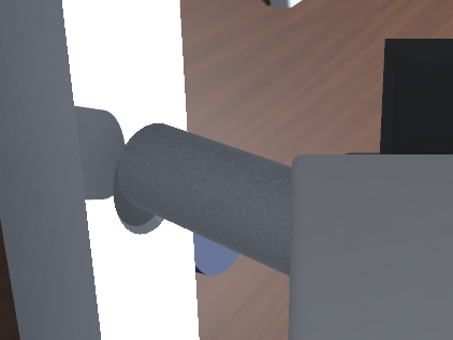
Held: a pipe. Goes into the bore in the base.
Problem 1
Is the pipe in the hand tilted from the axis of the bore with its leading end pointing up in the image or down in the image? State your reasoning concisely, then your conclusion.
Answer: Leading end at [153, 166]
30 mm back along its center line: [248, 204]
If it were straight, that would be at [271, 184]
The difference has a component of 23.1 px down in the image
At about 4.88 px/mm, that's 23.1 / 4.88 = 4.7 mm
Its back end leans asin(4.7 / 30) = 9° that way, so its leading end points up in the image
Final answer: Up
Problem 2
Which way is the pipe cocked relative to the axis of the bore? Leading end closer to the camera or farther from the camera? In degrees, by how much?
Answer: 13 degrees farther
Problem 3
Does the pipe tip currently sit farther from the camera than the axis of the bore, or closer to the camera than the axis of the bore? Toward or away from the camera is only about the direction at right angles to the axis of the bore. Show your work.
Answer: Leading end at [153, 166], bore at [147, 183]
Gap along the axis ≈ 8.3 mm
Pushed straight in, it lands at [124, 161]
Its miss has a component of 25.7 px closer to the camera
Scale that way ≈ 2.62 px/mm
Offset = 25.7 / 2.62 = 9.8 mm
Final answer: Closer
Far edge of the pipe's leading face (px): [184, 173]
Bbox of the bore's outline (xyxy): [118, 138, 173, 227]
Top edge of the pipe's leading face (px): [164, 123]
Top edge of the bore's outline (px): [153, 138]
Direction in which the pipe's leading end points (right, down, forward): [-0.75, -0.32, 0.57]
